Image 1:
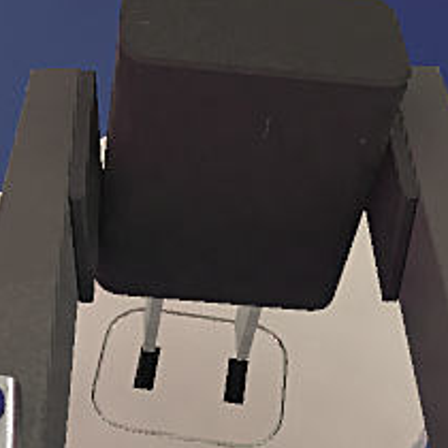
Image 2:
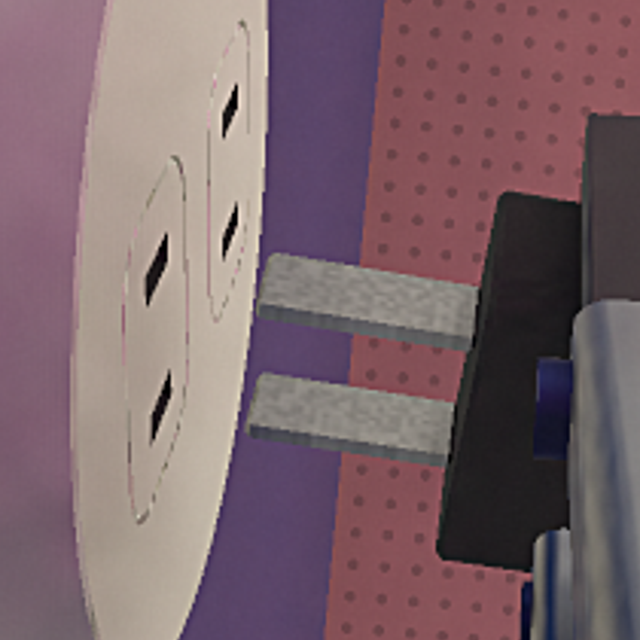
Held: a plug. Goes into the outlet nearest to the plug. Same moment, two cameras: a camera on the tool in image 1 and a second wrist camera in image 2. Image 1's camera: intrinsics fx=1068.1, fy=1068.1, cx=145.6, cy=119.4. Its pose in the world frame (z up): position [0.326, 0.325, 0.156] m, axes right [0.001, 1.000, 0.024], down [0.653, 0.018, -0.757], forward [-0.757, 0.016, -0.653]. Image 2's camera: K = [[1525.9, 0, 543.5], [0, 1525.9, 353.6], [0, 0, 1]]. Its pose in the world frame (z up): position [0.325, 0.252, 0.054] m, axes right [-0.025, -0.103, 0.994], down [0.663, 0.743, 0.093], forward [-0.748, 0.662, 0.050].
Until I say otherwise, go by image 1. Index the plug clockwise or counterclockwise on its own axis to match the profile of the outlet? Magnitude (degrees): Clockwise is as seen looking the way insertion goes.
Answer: clockwise, 9 degrees

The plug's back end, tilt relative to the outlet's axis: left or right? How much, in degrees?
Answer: right, 5 degrees
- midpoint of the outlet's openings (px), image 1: [191, 373]
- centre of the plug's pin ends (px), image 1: [194, 337]
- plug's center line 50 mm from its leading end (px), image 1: [258, 50]
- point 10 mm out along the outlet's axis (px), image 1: [195, 329]
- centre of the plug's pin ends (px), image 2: [256, 345]
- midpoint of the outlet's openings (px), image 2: [159, 339]
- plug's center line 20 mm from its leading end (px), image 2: [504, 385]
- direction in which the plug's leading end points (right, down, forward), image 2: [-0.98, -0.16, -0.10]
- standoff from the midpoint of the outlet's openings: 8 mm
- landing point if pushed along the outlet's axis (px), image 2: [160, 337]
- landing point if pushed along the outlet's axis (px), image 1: [191, 371]

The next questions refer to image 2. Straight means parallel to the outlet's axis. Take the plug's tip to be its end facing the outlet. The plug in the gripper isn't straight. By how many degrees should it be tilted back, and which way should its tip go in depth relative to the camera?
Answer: 3°, tip away from the camera

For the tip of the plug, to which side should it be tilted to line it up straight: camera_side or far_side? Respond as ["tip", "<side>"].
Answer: ["tip", "far_side"]
